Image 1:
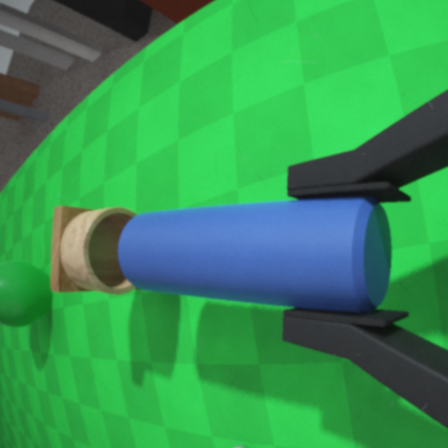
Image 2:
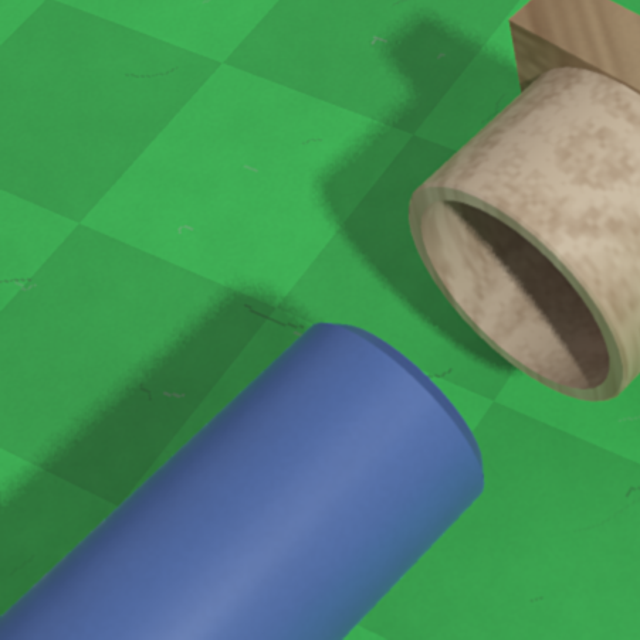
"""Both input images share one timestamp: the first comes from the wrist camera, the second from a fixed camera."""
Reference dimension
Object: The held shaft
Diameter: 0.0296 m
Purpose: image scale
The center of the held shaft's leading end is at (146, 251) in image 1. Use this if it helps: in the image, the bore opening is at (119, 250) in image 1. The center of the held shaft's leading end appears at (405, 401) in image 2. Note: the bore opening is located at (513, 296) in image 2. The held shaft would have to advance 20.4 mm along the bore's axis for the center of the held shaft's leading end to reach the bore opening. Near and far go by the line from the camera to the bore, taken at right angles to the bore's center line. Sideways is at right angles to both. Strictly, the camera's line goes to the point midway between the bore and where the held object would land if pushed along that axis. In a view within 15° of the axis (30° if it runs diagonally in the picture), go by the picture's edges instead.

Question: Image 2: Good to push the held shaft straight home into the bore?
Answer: Yes. It's lined up and straight, so slide it straight in.
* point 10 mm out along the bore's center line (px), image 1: (132, 251)
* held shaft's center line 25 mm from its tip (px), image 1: (189, 252)
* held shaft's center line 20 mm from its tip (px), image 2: (291, 514)
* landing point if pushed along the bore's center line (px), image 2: (512, 295)
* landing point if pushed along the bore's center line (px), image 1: (119, 250)
